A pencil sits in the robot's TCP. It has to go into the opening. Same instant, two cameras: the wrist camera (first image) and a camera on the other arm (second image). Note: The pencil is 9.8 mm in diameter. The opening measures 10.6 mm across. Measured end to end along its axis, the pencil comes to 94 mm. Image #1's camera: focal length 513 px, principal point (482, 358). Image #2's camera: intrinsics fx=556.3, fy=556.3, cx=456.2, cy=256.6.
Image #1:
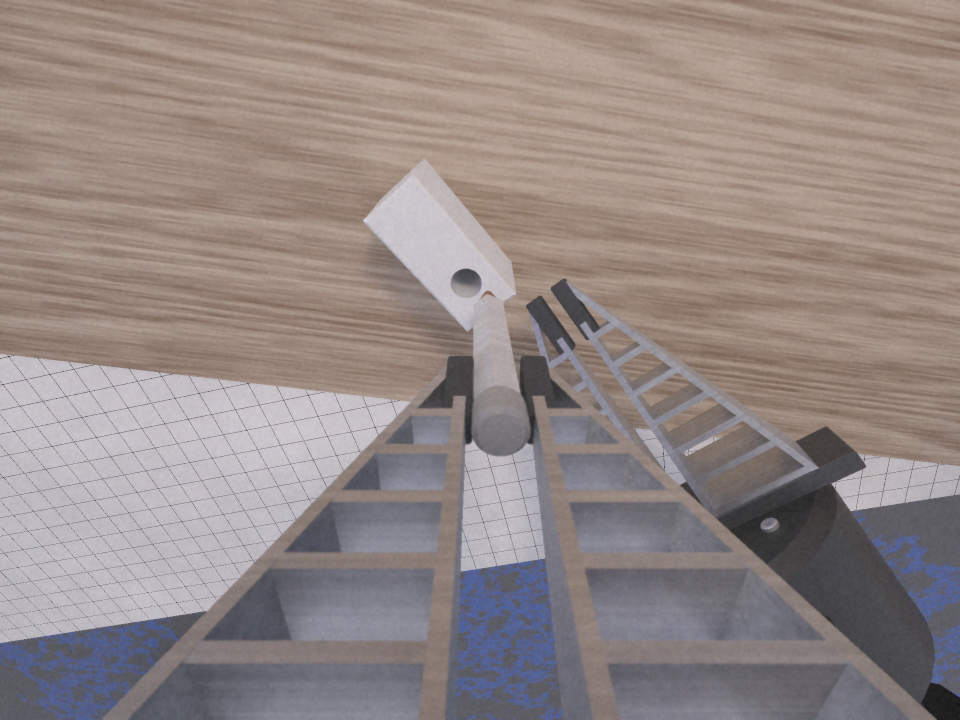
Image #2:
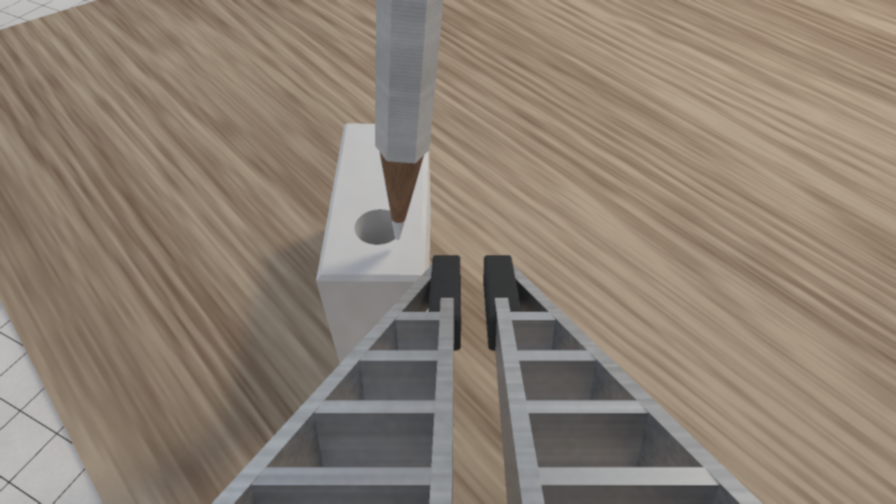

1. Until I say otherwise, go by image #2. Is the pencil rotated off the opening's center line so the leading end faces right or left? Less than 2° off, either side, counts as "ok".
Left
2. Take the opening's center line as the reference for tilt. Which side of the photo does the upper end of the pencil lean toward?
The right.
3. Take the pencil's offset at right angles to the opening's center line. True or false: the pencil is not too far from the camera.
True
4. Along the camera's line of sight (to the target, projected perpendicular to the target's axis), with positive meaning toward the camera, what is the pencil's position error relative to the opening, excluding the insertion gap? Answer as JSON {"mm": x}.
{"mm": 6}
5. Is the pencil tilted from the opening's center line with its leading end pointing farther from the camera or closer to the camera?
Closer
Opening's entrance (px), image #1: (466, 283)
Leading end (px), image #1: (487, 290)
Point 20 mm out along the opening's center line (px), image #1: (464, 306)
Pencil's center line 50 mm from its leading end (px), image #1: (492, 341)
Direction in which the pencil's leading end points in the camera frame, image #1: [-0.02, -0.37, 0.93]
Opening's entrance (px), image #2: (378, 226)
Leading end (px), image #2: (397, 238)
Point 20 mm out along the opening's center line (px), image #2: (370, 156)
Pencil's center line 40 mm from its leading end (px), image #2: (406, 59)
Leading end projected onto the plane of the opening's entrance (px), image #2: (398, 246)
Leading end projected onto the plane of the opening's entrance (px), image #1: (487, 287)
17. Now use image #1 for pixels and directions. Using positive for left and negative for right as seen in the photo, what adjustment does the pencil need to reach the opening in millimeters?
+7 mm
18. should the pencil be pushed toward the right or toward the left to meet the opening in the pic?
toward the left
